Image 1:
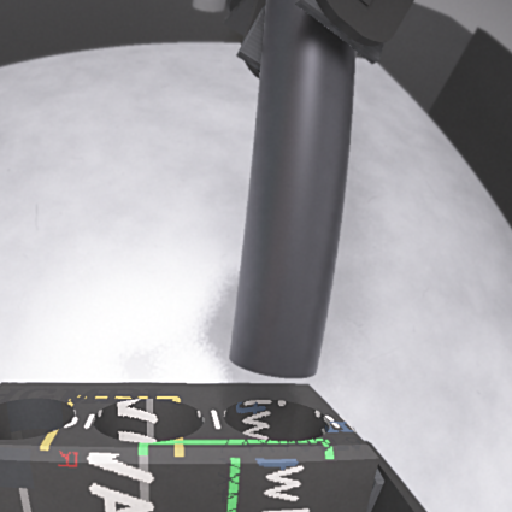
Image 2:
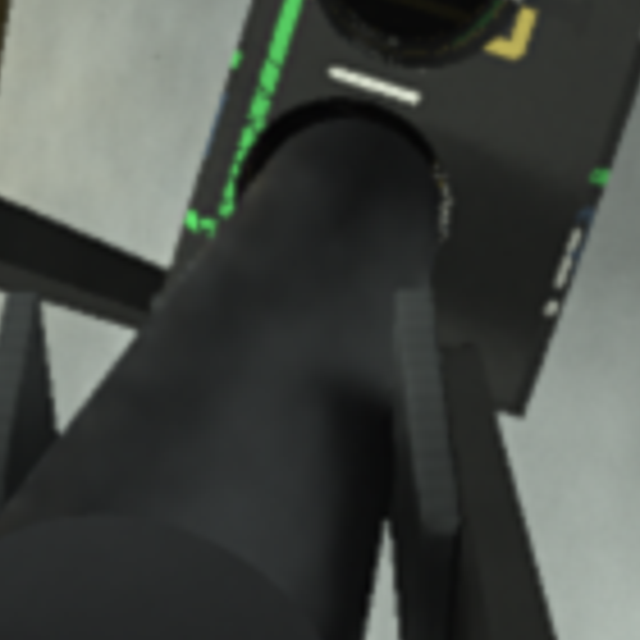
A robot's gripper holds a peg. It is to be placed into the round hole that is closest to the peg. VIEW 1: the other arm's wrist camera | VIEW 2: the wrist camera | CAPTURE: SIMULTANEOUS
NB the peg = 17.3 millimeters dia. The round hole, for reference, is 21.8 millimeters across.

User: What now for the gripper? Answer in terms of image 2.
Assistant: Tilt the peg's back end 4° right and 3° toward the top of the picture, pivoting on its tip. Then push it straight in.
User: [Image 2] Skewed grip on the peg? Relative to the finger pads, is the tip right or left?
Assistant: Right
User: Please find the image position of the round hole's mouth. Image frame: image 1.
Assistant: (277, 418)
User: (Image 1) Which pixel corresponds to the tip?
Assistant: (273, 363)
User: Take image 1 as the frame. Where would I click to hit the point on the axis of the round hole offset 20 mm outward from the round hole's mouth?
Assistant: (286, 319)
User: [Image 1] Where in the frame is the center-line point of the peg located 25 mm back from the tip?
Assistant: (292, 232)
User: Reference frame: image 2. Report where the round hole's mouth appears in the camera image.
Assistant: (340, 204)
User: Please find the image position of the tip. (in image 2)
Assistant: (348, 211)
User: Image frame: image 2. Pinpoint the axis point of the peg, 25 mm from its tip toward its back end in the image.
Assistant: (316, 283)
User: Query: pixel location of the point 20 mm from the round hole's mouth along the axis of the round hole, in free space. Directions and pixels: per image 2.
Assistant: (332, 244)
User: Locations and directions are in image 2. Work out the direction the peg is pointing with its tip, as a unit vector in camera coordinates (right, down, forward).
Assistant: [0.06, -0.20, 0.98]
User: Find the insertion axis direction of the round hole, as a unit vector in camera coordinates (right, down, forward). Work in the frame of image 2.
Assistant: [-0.01, -0.16, 0.99]
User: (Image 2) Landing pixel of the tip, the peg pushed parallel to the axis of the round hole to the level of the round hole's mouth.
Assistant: (352, 191)
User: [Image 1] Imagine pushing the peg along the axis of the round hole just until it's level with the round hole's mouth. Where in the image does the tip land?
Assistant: (268, 416)
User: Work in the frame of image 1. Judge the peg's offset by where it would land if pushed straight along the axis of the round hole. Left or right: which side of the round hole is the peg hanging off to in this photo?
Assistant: left
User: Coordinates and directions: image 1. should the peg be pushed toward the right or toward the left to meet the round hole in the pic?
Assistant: toward the right
